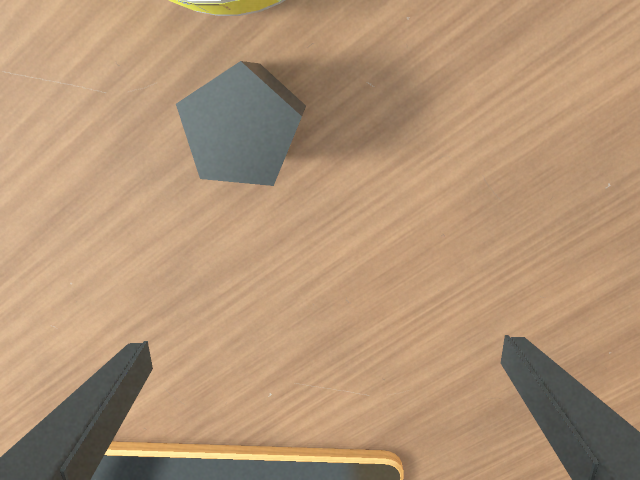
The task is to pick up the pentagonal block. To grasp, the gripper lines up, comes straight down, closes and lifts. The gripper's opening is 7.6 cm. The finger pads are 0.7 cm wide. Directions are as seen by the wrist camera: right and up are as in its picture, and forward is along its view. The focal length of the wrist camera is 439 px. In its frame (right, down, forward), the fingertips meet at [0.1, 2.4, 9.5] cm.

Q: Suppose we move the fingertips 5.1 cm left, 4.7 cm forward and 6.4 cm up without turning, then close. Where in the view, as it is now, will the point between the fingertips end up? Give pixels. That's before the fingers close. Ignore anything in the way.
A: [167, 116]

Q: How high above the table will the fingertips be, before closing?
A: 2.3 cm

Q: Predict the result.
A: A finger hits the pentagonal block on the way in.

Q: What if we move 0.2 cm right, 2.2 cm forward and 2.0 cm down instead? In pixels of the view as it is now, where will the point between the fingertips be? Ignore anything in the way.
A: [332, 404]

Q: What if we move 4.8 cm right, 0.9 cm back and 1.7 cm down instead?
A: [569, 448]
